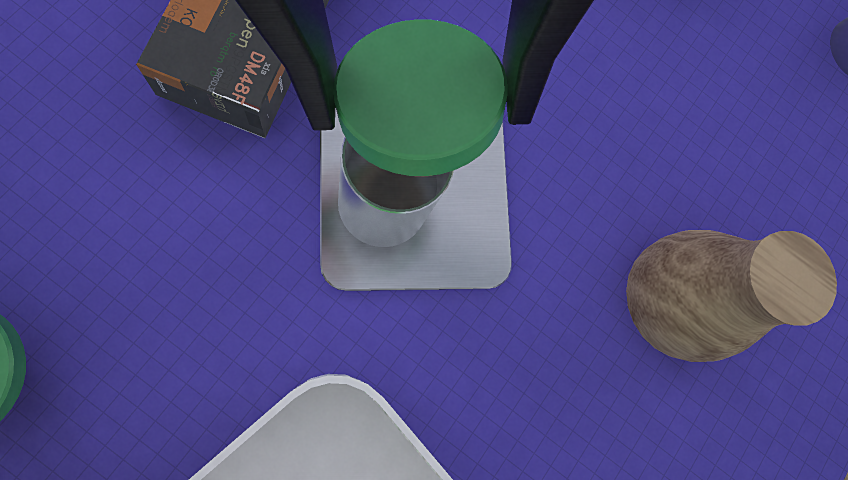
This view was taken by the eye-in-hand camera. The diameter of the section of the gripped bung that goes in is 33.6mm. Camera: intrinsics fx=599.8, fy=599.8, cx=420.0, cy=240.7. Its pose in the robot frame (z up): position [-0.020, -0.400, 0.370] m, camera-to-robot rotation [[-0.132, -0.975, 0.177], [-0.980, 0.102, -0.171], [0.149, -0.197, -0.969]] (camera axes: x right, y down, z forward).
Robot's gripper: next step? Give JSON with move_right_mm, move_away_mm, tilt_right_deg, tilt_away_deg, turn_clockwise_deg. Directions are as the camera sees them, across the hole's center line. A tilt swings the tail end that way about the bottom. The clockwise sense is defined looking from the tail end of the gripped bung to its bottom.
{"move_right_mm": -4.8, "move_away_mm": -5.8, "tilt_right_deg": 13, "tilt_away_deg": -9, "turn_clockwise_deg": 0}
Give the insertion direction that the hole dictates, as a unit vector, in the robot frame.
[0.00, 0.00, -1.00]
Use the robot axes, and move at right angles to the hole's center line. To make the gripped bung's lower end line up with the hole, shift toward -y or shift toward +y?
+y
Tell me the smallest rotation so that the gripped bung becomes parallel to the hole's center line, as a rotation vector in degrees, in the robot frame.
[8, -14, 0]
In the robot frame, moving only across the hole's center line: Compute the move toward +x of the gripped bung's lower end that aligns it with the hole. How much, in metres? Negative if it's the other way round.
-0.0029
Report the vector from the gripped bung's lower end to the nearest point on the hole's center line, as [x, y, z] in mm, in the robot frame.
[-2.9, 6.9, 0.0]
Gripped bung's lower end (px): x=421, y=139
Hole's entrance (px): x=398, y=157
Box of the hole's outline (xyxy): [345, 107, 451, 209]
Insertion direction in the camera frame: [-0.15, 0.20, 0.97]
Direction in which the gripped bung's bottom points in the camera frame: [0.02, 0.41, 0.91]
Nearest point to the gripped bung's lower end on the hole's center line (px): x=401, y=150
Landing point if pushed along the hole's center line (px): x=418, y=147
